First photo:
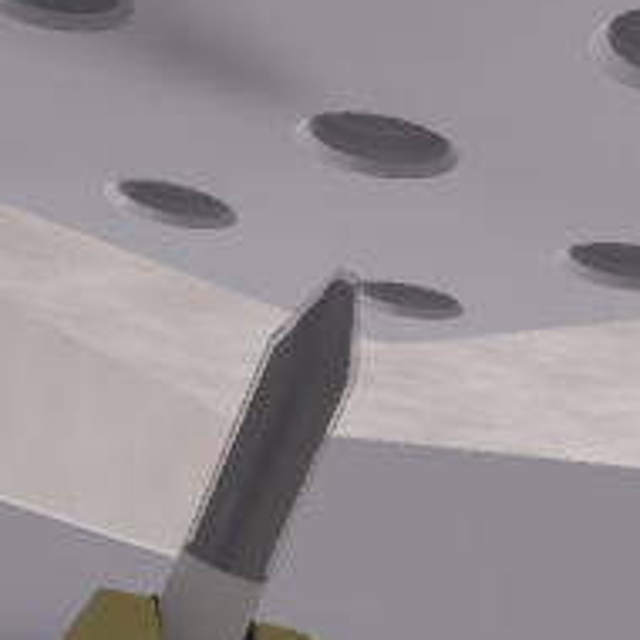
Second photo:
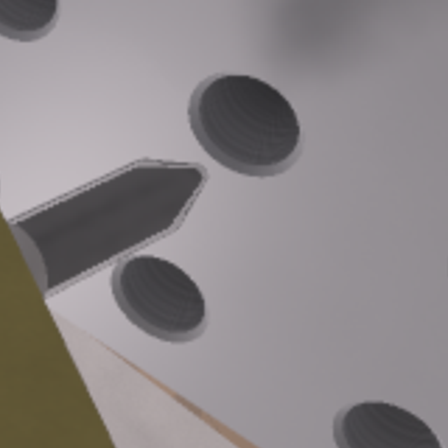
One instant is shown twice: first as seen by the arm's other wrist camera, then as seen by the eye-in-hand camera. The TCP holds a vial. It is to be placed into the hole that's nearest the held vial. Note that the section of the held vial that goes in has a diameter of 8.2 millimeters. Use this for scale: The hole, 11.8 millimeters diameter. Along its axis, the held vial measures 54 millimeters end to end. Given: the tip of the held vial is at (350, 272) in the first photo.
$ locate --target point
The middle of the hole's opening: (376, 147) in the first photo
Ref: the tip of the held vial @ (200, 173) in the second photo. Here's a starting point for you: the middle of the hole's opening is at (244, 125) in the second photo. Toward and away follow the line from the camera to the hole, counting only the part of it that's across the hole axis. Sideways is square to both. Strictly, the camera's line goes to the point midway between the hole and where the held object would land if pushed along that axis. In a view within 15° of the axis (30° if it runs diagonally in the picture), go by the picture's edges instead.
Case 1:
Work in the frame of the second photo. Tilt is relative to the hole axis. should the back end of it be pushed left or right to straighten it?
right

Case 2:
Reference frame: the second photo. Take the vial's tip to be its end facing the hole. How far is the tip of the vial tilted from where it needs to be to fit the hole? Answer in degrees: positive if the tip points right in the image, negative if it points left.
+19°

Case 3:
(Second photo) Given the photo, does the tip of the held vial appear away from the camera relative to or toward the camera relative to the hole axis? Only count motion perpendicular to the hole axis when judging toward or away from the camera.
Away
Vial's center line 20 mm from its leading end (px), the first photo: (255, 493)
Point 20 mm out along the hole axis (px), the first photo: (324, 386)
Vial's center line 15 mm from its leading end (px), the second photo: (103, 221)
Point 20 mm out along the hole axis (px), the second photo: (171, 224)
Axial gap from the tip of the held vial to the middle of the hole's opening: 10.1 mm
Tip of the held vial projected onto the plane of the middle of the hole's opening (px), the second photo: (236, 125)
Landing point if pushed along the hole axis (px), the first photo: (376, 152)
